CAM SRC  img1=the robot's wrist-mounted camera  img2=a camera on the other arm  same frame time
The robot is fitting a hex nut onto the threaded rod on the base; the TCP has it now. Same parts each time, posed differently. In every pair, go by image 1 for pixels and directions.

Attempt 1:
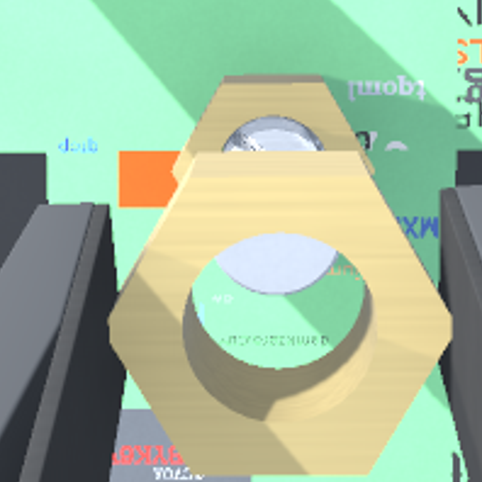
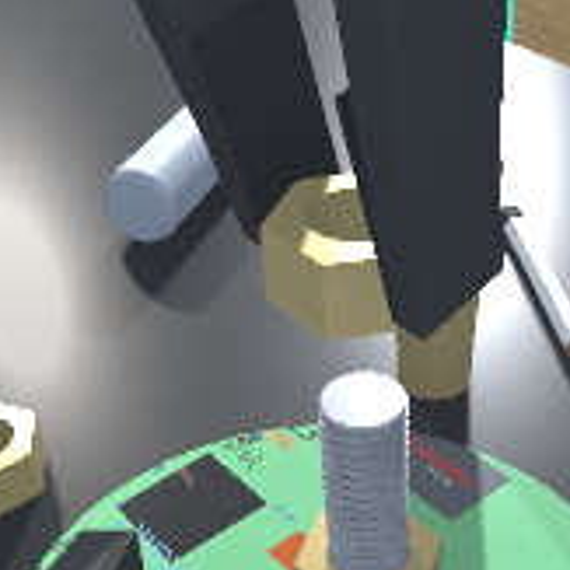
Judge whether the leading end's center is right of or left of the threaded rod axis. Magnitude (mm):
0.0 mm
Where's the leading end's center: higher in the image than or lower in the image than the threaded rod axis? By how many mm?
0.0 mm
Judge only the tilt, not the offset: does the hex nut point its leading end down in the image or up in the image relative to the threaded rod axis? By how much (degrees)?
0°
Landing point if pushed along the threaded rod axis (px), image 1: (276, 231)
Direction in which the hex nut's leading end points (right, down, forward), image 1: [-0.01, -0.12, 0.99]
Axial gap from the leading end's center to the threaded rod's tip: 22.8 mm

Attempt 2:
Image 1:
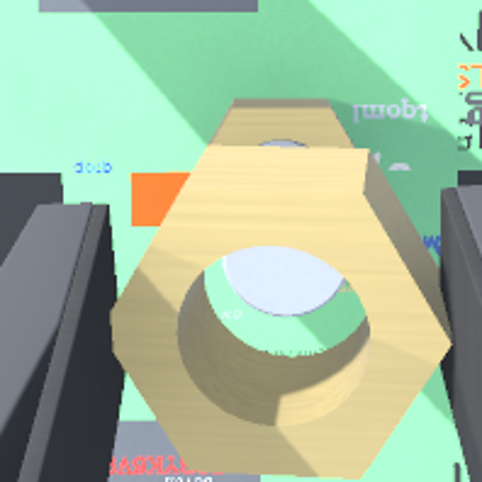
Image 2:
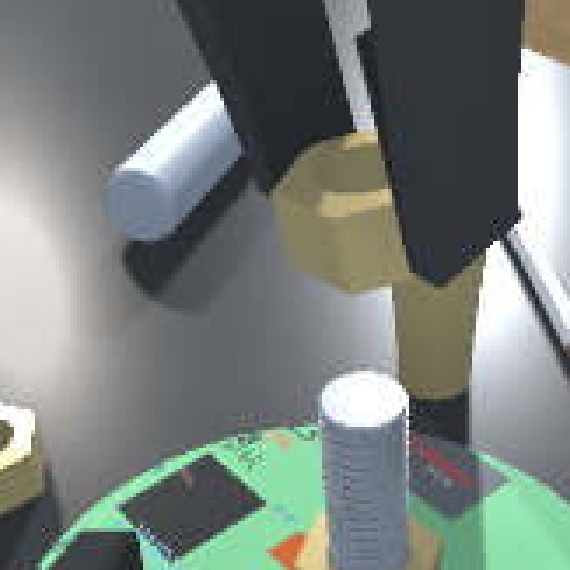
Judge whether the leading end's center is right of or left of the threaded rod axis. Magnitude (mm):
Left, 0.3 mm
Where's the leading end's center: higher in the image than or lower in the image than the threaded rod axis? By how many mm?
Higher, 5.2 mm
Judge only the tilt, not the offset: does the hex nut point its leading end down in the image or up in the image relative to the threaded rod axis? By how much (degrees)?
Up, 7°
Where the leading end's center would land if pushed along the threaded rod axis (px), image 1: (284, 213)
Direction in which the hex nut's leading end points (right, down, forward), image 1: [0.11, -0.24, 0.96]
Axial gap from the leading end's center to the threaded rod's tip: 28.9 mm

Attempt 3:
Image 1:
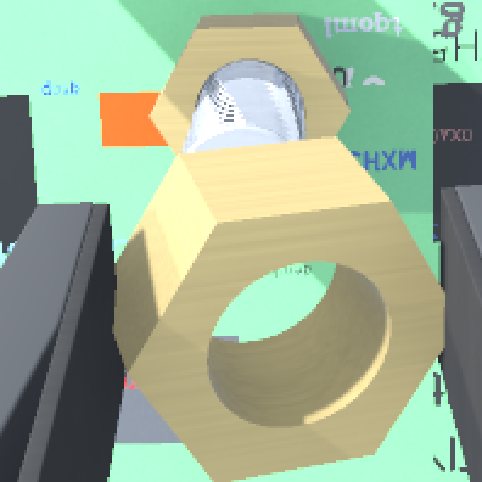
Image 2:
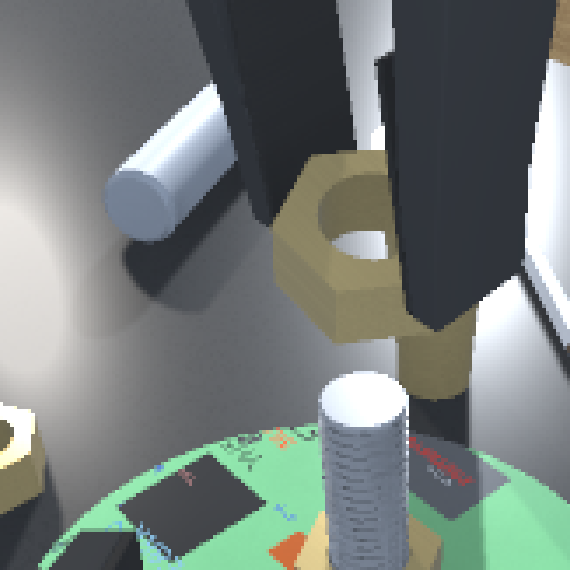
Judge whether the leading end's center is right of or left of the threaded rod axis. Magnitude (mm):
Right, 2.0 mm
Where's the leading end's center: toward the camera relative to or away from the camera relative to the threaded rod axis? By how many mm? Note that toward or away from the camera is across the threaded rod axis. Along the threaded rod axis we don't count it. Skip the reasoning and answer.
Toward, 0.6 mm
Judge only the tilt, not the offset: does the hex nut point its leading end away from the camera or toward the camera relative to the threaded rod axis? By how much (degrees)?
Toward, 9°
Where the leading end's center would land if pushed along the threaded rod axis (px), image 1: (259, 186)
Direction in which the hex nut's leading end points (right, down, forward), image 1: [-0.29, -0.38, 0.88]
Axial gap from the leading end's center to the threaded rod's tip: 26.9 mm
